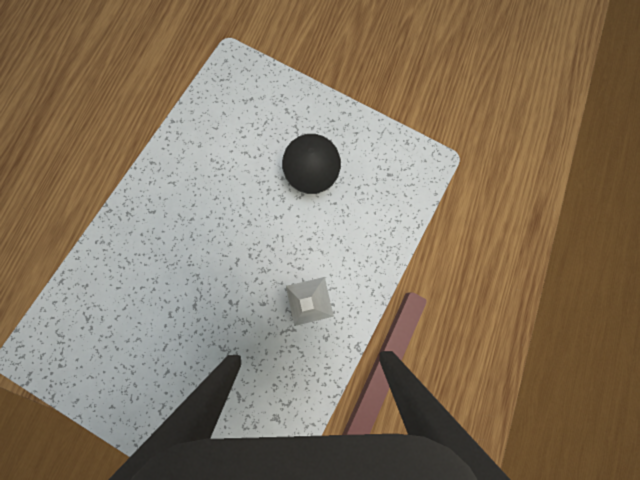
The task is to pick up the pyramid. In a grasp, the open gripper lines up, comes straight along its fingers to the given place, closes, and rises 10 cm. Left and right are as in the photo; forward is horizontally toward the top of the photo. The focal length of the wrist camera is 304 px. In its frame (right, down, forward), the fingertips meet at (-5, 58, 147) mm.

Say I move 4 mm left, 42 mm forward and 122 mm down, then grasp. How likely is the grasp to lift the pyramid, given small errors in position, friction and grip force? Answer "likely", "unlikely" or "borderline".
unlikely

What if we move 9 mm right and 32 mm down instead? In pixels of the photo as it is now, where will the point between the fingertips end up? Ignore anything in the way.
(326, 347)

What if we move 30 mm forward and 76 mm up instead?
(306, 297)

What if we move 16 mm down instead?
(311, 352)

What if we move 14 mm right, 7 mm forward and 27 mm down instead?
(335, 335)
